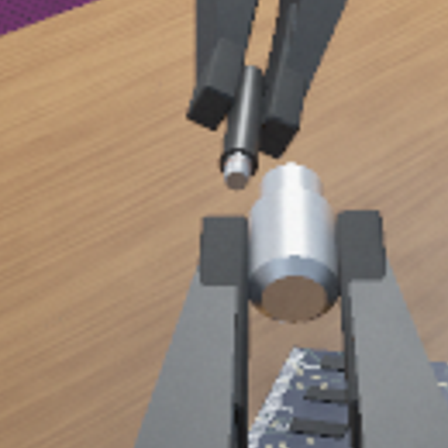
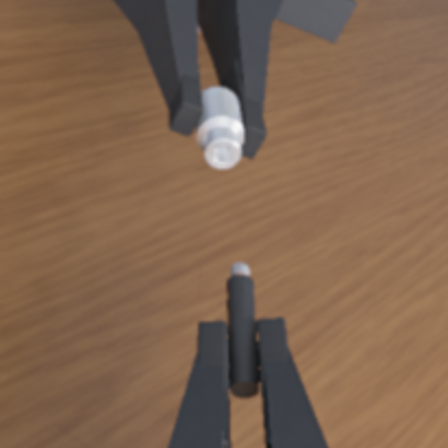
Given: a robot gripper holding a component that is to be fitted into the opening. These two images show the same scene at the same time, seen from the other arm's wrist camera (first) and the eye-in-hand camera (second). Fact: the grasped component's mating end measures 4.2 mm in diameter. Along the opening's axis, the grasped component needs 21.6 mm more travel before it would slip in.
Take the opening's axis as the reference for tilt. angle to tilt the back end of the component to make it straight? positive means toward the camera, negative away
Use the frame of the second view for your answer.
+2.1°

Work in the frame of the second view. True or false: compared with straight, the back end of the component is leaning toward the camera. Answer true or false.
false

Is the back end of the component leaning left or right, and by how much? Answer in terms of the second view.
Left, 4.2°

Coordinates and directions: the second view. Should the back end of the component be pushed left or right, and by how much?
Right, 4.2°

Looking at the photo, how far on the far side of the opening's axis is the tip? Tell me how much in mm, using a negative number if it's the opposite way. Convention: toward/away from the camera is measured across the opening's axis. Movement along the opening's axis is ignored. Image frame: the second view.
+17.1

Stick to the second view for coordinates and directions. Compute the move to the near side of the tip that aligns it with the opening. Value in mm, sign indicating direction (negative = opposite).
+17.1
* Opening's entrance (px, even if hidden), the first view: [291, 187]
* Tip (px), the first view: [236, 181]
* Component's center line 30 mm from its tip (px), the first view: [248, 92]
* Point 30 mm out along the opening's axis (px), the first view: [288, 75]
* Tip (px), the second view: [239, 268]
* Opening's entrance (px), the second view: [222, 154]
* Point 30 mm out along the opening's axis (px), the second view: [234, 235]
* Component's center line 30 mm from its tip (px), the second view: [244, 370]
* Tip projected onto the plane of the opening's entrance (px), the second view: [230, 211]
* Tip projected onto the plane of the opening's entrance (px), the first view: [233, 267]
